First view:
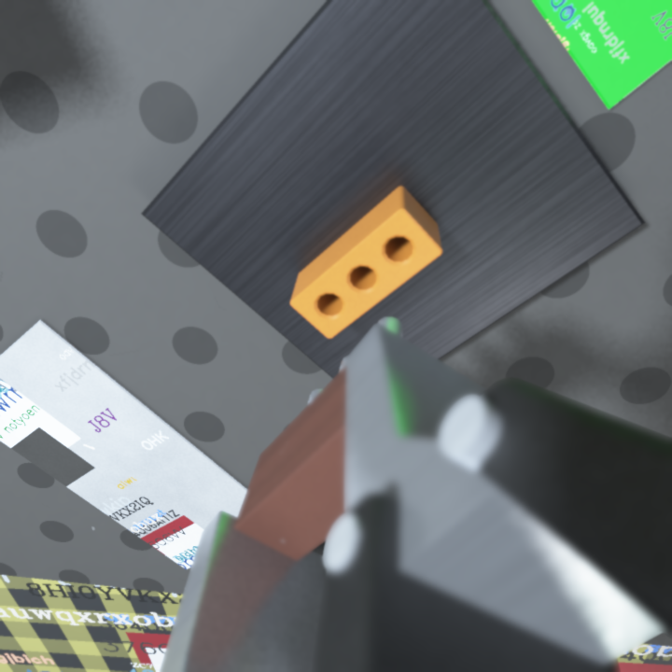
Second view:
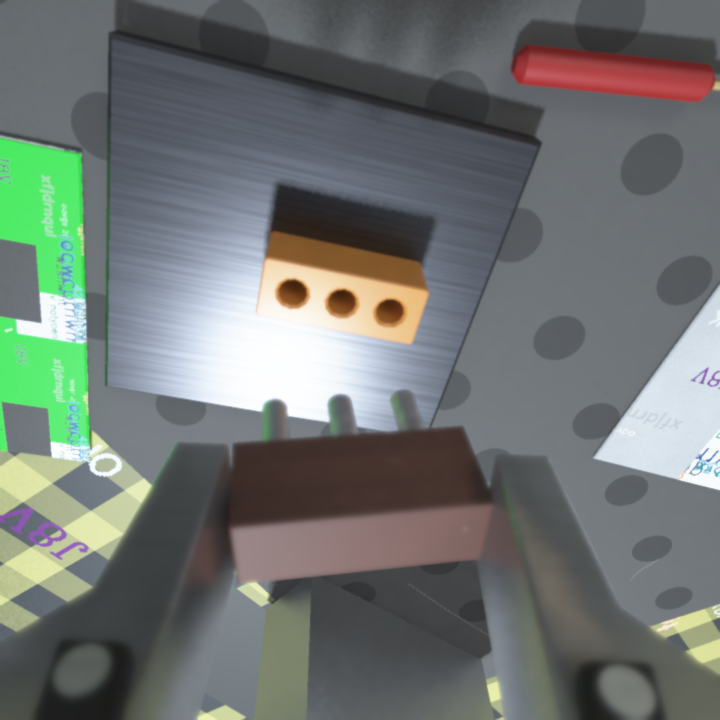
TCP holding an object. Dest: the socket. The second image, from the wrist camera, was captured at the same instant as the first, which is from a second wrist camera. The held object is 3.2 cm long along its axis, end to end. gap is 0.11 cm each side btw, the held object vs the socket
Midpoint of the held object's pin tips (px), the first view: (353, 364)
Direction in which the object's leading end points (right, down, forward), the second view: [-0.14, -0.58, 0.80]
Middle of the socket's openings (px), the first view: (363, 279)
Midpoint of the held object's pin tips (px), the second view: (339, 403)
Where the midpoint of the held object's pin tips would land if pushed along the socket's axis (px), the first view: (361, 274)
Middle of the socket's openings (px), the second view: (342, 303)

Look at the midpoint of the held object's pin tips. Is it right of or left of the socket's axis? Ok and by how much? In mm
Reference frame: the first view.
0 mm
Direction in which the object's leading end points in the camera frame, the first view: [0.17, -0.60, 0.78]

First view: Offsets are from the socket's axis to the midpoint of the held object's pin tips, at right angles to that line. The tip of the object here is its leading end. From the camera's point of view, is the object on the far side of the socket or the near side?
The near side

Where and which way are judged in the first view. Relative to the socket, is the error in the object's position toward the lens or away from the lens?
Toward the lens
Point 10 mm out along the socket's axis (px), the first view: (361, 299)

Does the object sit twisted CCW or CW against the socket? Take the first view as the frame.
It sits twisted 12° CCW.

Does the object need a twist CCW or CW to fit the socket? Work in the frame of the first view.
It needs a 12° twist CW.
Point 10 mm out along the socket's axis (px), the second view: (342, 324)
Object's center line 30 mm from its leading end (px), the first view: (325, 489)

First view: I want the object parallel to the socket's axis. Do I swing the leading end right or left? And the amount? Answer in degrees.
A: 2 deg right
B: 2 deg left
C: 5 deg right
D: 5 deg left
D

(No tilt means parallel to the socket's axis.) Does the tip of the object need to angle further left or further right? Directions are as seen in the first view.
Further left
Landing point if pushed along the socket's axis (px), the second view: (338, 307)

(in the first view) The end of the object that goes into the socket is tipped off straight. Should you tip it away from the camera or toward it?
away

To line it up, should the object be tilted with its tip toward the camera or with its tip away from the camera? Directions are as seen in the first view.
Tilt it 4° with its tip away from the camera.

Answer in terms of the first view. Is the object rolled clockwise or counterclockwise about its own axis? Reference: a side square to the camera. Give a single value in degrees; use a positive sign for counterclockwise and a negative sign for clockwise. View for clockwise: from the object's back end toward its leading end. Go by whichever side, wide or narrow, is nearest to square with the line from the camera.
-25

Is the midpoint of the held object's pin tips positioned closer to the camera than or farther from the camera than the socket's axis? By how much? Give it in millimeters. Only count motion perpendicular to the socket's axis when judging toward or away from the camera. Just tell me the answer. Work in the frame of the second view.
Farther, 1 mm

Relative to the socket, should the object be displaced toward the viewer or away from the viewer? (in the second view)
Toward the viewer
